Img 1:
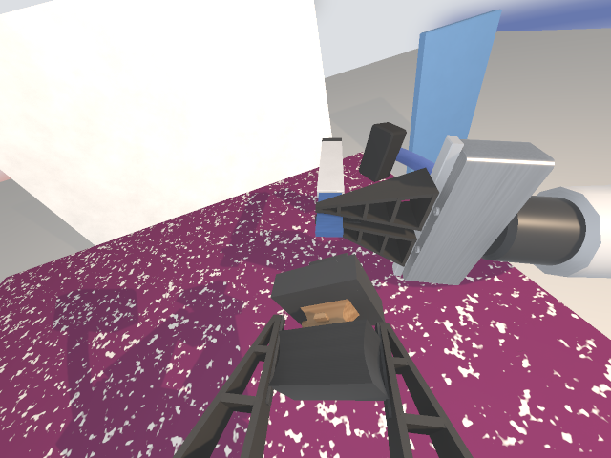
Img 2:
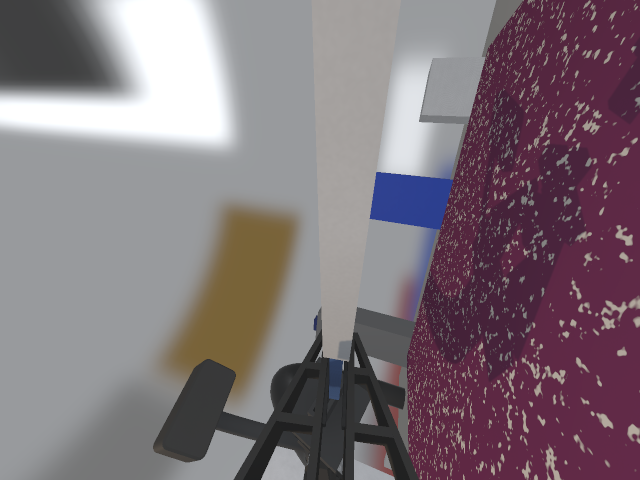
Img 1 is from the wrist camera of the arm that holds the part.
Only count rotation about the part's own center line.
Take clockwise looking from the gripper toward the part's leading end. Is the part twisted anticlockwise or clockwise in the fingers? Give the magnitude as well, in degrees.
anticlockwise, 25°

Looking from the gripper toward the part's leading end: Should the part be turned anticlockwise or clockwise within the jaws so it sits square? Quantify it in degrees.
clockwise, 25°
